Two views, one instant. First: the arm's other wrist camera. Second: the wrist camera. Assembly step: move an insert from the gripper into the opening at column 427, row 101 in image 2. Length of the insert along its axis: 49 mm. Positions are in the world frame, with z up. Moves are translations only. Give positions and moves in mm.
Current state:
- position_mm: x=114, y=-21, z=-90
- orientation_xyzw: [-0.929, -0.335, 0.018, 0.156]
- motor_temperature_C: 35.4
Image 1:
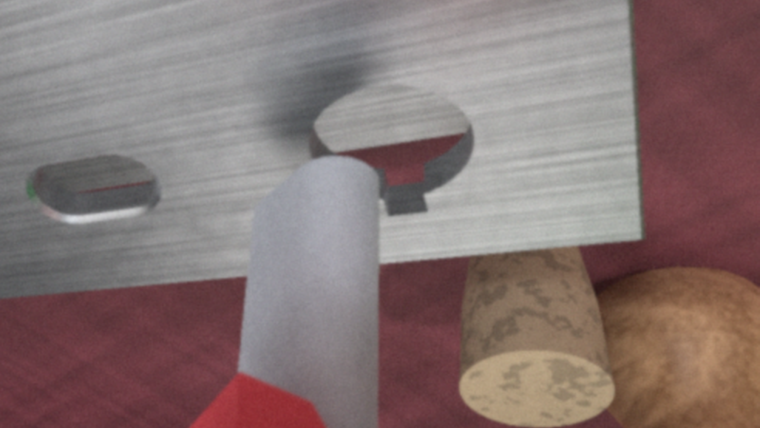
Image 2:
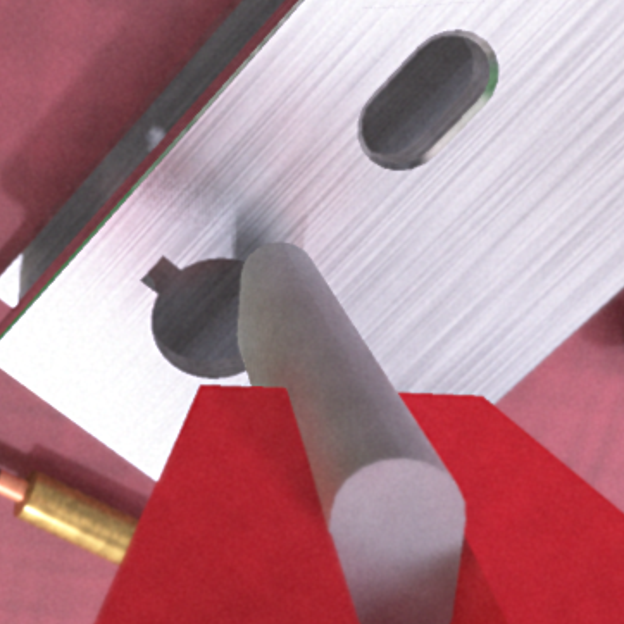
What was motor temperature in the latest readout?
35.4 C
